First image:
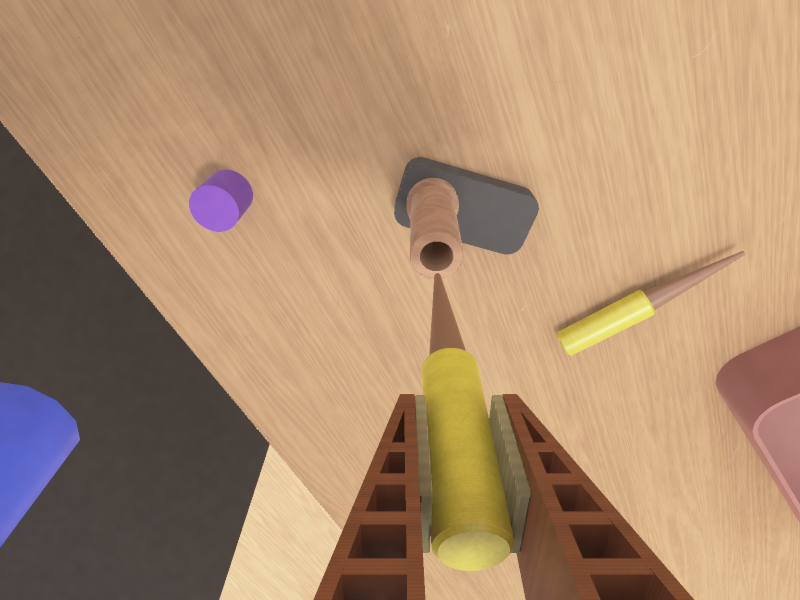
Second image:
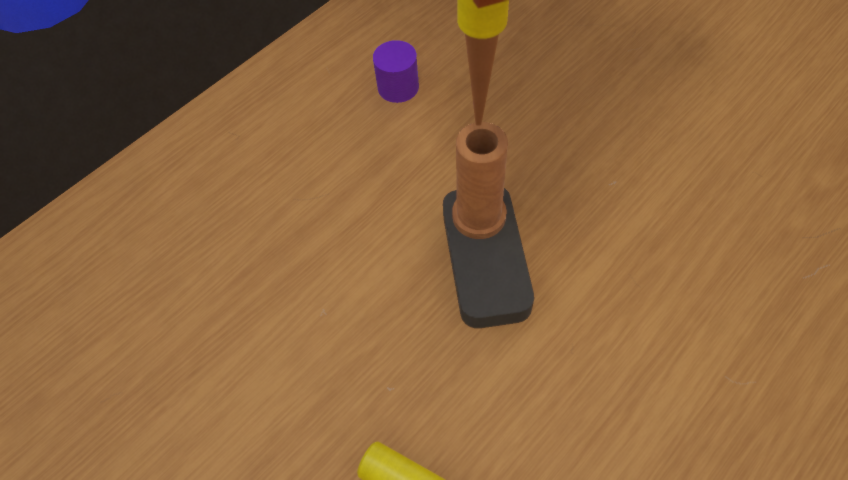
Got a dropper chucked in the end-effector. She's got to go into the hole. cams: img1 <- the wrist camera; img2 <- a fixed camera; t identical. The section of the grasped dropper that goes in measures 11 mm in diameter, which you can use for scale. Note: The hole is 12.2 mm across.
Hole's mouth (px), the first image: (436, 256)
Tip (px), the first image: (437, 275)
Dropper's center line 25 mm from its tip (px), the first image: (442, 317)
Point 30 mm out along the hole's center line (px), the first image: (440, 301)
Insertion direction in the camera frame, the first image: [0.03, -0.54, 0.84]
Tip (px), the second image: (478, 123)
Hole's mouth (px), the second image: (481, 141)
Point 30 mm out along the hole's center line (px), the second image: (484, 85)
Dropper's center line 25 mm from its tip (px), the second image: (480, 75)
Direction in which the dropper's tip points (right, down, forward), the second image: [0.05, 0.48, 0.88]
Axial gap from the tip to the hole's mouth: 11 mm
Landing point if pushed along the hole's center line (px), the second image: (477, 142)
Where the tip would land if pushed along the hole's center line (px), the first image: (436, 260)
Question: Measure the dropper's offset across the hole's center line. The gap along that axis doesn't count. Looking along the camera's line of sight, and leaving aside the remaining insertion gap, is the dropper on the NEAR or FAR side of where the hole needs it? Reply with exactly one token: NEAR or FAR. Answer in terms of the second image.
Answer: NEAR
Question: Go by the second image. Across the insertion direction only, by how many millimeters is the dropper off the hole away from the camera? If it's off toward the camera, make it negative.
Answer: -1 mm
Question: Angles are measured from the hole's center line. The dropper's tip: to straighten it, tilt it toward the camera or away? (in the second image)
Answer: Toward, by 2°.
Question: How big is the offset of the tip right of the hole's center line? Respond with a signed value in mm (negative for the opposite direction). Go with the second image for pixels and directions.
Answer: -1
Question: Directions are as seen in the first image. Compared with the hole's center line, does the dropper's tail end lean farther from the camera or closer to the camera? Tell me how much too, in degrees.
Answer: 1° farther
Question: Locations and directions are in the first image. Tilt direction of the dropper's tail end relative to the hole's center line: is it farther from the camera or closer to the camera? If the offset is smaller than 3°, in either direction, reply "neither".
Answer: neither
